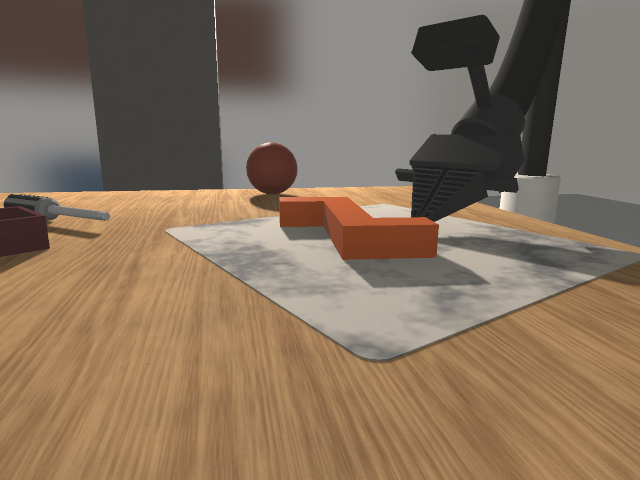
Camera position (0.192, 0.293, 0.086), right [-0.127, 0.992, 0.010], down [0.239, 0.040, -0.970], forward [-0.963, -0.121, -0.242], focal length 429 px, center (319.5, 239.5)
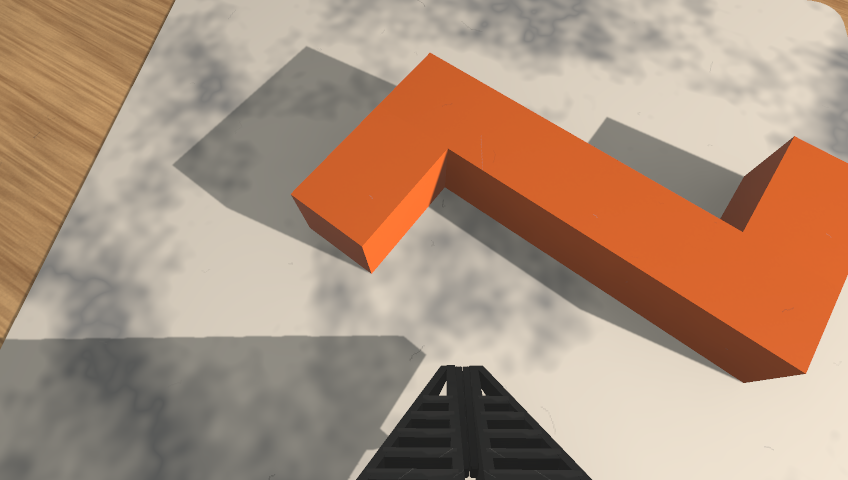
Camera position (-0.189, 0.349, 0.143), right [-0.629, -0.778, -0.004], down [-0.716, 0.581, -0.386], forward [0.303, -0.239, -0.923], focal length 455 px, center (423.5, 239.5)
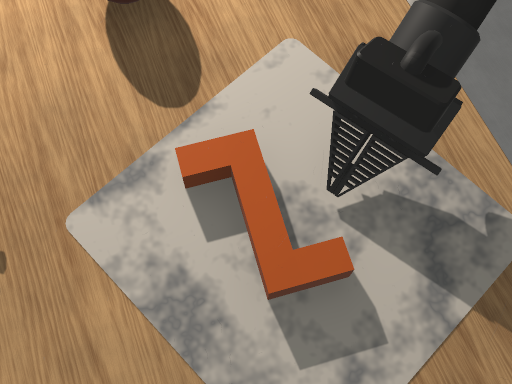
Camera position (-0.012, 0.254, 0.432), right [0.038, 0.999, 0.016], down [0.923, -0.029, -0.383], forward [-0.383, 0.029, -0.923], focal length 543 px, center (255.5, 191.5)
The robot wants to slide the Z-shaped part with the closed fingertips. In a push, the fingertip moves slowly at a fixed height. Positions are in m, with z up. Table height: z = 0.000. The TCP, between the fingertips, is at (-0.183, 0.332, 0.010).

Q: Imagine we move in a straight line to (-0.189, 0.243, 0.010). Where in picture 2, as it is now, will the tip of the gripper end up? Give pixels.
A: (681, 209)

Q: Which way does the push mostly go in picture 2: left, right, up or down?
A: right

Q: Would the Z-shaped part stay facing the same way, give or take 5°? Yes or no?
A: No
